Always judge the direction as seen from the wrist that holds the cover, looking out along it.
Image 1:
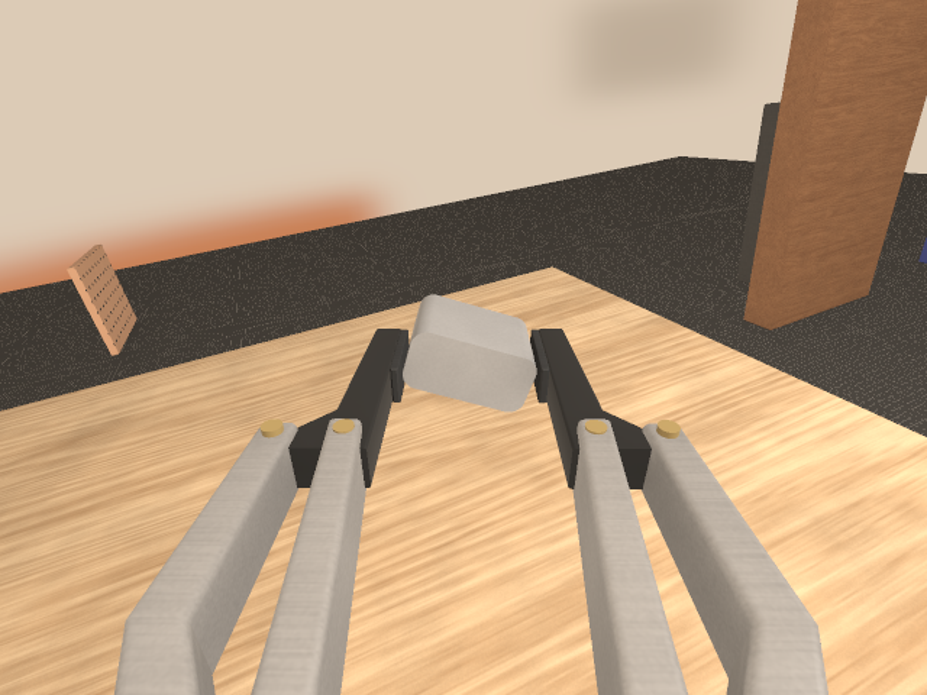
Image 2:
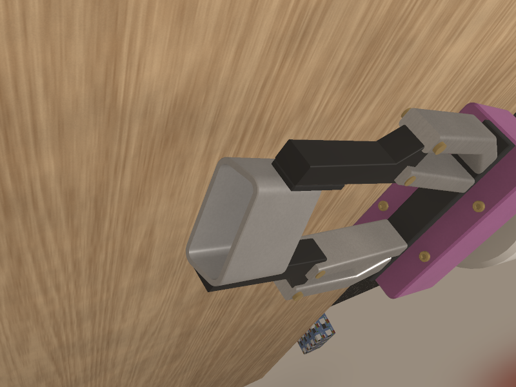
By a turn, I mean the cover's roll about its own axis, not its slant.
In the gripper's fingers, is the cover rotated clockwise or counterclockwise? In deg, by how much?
17° clockwise
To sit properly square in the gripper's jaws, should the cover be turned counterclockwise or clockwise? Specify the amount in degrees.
17° counterclockwise
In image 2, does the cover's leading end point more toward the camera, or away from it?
toward
